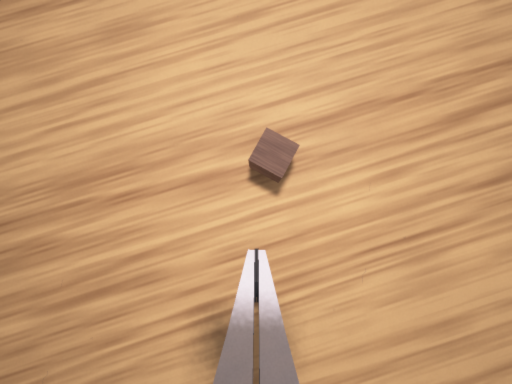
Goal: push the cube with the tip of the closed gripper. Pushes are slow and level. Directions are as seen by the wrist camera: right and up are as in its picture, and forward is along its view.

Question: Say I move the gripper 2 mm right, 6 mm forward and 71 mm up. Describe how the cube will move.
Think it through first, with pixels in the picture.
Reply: The push goes from (256, 258) to (260, 147).
In the picture, it goes mostly up.
The center of mass is at (272, 157).
The push's line passes left of the center of mass.
Pushing up, left of the center of mass, turns it clockwise.
Answer: It slides, and turns clockwise by about 45° (seen from above).

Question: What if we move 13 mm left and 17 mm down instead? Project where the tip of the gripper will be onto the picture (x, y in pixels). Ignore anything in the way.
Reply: (236, 285)

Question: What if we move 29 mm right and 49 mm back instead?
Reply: (326, 293)

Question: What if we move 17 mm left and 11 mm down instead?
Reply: (229, 275)
